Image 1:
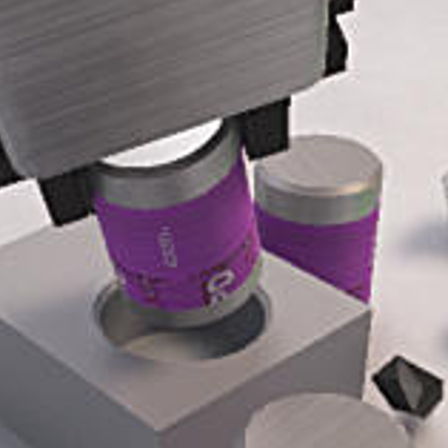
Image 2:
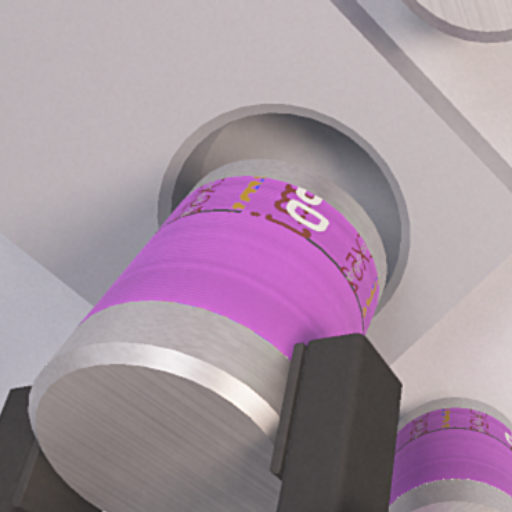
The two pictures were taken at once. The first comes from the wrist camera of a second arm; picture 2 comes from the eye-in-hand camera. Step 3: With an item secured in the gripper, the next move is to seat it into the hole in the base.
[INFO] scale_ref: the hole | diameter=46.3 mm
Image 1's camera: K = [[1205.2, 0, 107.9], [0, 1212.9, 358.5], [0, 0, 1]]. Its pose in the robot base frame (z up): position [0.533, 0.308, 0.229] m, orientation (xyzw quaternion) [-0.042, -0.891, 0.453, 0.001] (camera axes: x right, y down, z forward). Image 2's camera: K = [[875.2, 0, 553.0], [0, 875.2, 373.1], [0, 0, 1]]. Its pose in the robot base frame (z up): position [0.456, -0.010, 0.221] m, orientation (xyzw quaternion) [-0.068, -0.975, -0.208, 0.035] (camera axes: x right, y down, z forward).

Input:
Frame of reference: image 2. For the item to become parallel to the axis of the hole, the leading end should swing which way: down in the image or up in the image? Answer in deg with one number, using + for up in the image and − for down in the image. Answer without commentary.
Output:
-16
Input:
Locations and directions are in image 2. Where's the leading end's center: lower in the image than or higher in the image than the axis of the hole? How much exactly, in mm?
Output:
0.5 mm lower
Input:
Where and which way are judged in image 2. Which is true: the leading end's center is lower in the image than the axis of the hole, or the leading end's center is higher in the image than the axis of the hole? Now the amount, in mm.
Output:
0.5 mm lower
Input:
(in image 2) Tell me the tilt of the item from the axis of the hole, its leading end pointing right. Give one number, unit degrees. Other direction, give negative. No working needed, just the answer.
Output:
10
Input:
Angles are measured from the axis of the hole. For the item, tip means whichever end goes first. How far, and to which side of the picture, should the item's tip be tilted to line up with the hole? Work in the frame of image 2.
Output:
10° to the left
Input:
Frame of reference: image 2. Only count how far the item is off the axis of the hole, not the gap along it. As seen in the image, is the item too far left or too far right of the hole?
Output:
Too far right
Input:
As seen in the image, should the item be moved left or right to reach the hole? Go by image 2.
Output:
Left
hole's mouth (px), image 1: (182, 308)
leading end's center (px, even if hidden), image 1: (190, 275)
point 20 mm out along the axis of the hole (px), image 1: (182, 246)
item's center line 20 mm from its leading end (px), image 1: (178, 224)
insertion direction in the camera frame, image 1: [0.04, 0.81, 0.59]
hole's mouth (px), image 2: (286, 231)
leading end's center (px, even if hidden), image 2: (288, 248)
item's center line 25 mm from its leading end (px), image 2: (242, 325)
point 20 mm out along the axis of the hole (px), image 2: (266, 258)
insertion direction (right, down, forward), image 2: [-0.10, -0.40, 0.91]
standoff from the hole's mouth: 11.3 mm
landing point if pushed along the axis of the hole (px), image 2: (298, 233)
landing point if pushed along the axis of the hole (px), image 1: (190, 309)
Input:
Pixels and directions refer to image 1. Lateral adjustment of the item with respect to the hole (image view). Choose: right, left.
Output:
Left
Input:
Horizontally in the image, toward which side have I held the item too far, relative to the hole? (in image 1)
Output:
The right.
